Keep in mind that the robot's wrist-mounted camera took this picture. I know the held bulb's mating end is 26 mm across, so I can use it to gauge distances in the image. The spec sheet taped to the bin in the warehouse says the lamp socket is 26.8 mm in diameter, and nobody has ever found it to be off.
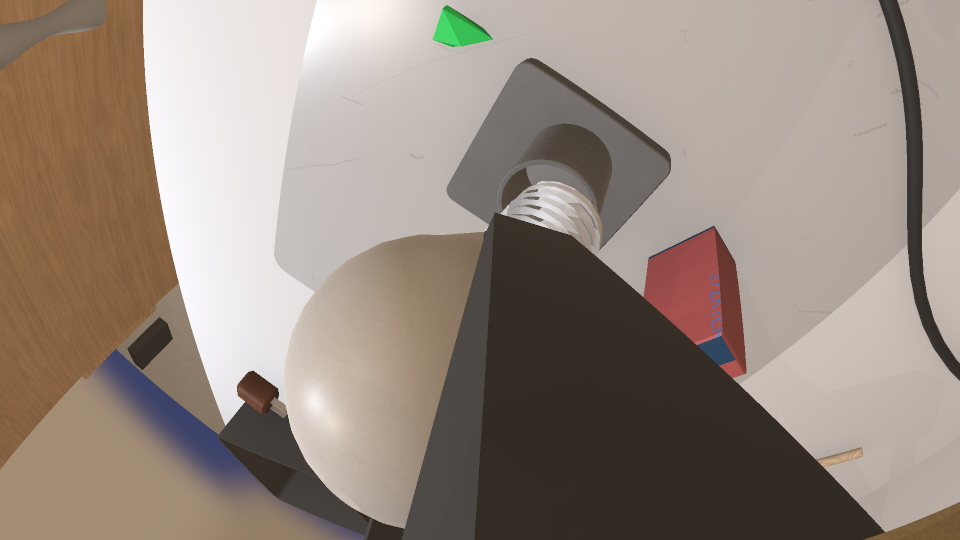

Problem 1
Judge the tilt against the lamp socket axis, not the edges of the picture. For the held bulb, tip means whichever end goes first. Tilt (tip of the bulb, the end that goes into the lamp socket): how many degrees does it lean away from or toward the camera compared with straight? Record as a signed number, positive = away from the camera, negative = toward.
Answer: -5°

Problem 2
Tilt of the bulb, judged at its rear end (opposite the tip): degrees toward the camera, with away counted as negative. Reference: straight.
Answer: -5°

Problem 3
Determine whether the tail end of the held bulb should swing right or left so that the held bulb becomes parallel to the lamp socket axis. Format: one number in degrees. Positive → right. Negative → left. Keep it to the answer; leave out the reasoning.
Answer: +8

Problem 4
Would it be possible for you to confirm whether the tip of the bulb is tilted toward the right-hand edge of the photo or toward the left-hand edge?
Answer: It is tilted toward the right-hand edge.

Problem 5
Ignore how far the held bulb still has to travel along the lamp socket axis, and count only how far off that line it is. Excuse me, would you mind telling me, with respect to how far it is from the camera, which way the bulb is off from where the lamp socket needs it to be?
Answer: Too near the camera

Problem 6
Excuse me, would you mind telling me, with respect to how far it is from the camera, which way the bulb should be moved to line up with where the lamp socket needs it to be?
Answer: Farther from the camera

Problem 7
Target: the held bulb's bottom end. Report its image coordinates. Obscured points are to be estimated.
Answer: (558, 223)

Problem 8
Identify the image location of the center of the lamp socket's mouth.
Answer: (546, 208)

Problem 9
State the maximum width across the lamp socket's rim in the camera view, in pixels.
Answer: 95 px

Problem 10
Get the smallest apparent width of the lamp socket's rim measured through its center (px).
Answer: 80 px

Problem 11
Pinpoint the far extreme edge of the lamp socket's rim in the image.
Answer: (530, 243)

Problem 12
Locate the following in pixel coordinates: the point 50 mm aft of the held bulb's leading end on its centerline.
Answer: (456, 354)

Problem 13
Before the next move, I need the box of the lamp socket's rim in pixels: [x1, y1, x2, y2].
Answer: [501, 164, 594, 248]

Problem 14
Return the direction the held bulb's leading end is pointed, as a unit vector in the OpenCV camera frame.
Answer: [0.50, -0.56, 0.66]

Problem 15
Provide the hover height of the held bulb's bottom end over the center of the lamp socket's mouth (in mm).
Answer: 7.3 mm

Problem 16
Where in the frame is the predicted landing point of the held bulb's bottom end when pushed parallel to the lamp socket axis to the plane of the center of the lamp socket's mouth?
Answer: (564, 209)

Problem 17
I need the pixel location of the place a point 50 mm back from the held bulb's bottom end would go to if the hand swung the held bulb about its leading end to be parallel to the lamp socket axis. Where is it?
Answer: (496, 361)
